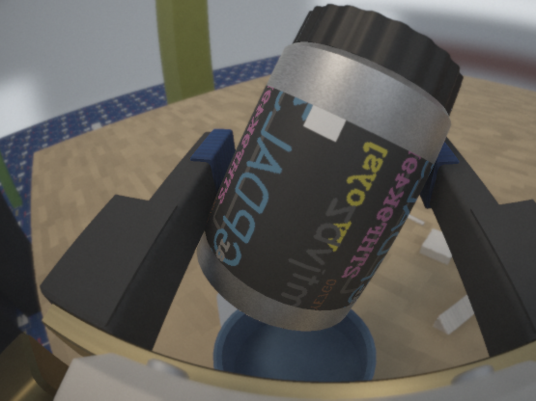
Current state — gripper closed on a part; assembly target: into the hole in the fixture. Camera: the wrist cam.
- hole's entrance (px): (293,352)
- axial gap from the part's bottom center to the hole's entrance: 0.0452 m

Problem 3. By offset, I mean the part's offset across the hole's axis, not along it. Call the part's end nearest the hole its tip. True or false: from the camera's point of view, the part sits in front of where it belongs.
False

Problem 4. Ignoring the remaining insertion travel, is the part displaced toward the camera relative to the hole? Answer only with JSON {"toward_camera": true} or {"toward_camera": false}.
{"toward_camera": false}

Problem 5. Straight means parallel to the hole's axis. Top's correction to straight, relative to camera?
16° toward the camera.

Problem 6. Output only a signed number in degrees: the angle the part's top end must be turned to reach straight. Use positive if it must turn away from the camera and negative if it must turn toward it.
-16
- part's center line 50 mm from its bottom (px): (336,152)
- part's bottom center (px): (274,274)
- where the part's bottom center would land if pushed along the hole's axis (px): (284,325)
